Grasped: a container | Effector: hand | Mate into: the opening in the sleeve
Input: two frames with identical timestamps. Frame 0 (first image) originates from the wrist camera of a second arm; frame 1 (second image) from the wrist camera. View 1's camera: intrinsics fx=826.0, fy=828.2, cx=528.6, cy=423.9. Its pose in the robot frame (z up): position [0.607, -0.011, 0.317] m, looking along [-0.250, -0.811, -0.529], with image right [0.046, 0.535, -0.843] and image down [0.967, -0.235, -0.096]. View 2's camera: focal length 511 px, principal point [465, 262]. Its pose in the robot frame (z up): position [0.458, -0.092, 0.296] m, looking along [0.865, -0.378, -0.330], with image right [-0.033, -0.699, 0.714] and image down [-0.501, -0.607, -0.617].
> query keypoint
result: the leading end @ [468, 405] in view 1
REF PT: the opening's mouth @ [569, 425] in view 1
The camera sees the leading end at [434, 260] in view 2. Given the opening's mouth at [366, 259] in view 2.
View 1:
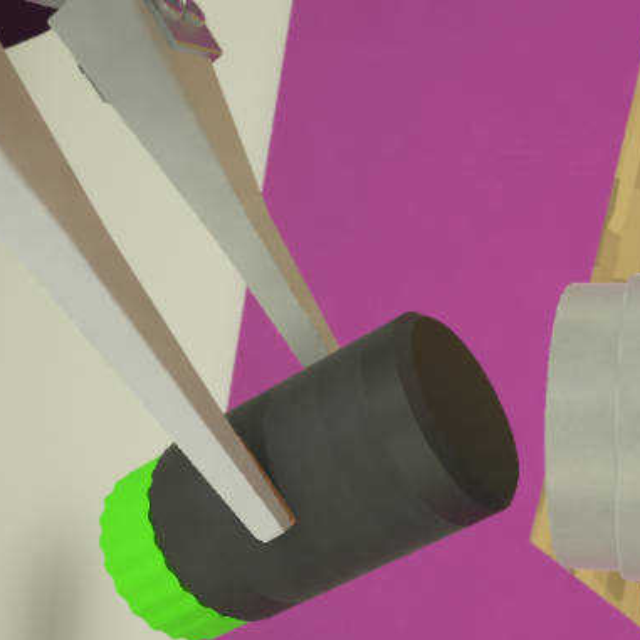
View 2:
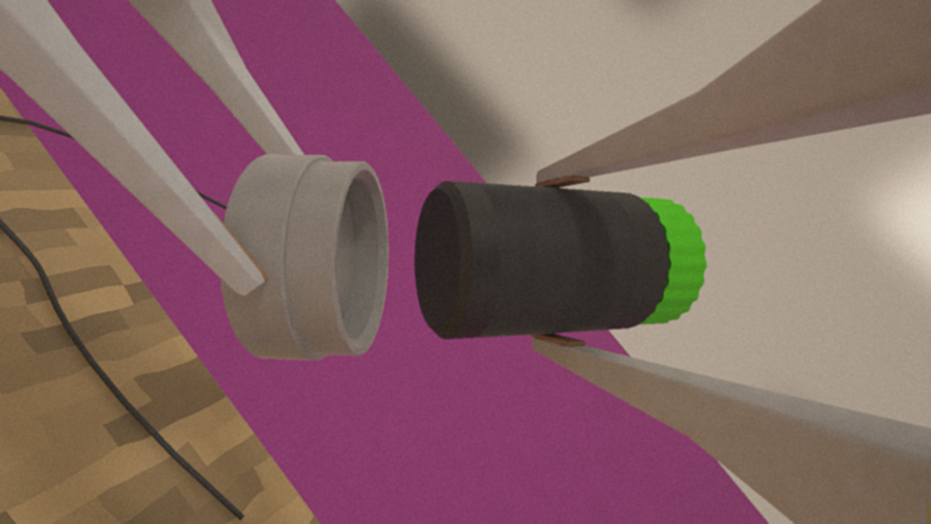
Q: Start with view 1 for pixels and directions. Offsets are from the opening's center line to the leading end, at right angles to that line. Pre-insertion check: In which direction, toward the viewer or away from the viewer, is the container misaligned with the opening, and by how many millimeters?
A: Toward the viewer, 1 mm

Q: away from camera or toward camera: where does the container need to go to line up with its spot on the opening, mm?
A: away from camera, 1 mm

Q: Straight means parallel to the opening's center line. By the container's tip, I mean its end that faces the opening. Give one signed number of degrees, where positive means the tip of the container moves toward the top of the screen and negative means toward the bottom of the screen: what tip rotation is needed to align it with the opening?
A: -26.1

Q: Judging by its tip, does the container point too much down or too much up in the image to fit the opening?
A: up

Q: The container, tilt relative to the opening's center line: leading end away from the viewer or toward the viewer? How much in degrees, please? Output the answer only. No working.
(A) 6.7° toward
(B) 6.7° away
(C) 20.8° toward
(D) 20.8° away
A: A

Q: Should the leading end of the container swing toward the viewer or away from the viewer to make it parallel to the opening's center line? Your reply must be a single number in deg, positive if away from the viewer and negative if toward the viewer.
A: 6.7
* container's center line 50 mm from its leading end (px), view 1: [251, 515]
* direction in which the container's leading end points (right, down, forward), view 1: [0.86, -0.42, -0.29]
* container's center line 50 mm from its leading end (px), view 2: [603, 260]
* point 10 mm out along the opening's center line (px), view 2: [405, 260]
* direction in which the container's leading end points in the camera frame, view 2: [-0.93, 0.00, -0.38]
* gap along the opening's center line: 18 mm
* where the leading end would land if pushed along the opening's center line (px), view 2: [362, 258]
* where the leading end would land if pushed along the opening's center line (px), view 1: [569, 406]

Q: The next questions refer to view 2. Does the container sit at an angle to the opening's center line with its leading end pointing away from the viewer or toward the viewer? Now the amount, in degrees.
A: toward, 26.9°

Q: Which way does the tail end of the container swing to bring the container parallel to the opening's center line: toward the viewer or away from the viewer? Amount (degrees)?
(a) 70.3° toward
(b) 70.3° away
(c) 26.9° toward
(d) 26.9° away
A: c
